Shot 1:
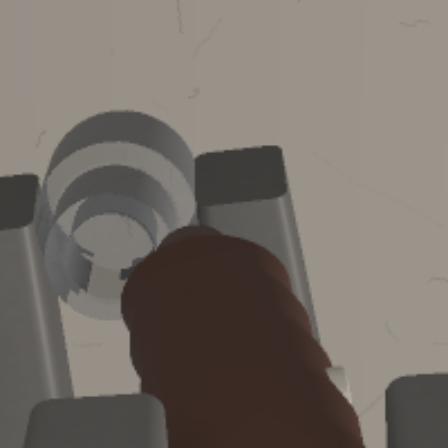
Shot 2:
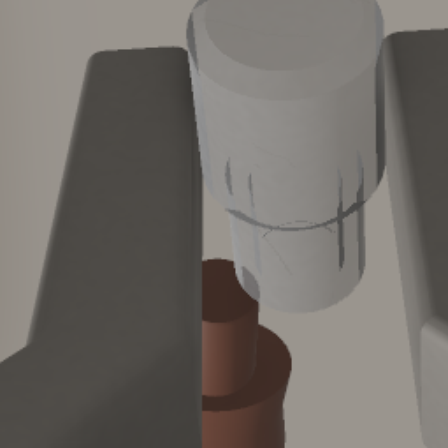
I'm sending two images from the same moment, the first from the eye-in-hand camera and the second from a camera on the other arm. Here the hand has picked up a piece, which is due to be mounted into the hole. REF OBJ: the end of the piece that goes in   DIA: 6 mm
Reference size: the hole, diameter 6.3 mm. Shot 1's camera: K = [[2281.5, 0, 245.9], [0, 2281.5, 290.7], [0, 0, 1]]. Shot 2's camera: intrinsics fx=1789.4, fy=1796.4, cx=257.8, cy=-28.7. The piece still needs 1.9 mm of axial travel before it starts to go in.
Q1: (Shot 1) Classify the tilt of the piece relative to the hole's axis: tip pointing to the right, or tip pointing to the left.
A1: left

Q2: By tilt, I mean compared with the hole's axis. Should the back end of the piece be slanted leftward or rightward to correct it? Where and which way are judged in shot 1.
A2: It should be slanted leftward.

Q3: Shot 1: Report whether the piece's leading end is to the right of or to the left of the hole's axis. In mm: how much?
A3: 6.0 mm right

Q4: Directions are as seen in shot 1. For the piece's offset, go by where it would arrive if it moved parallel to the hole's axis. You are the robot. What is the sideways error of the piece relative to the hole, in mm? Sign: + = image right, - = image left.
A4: +6.0 mm
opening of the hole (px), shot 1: [110, 257]
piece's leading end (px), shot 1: [195, 265]
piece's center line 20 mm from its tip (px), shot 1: [223, 349]
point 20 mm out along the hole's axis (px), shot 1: [95, 339]
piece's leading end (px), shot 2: [217, 290]
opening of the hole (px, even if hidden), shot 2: [299, 259]
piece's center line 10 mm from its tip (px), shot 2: [214, 374]
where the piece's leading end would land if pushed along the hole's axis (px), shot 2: [215, 273]
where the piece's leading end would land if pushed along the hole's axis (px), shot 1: [195, 258]

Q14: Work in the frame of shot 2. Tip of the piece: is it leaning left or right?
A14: Right.

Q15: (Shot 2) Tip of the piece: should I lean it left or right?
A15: Left.
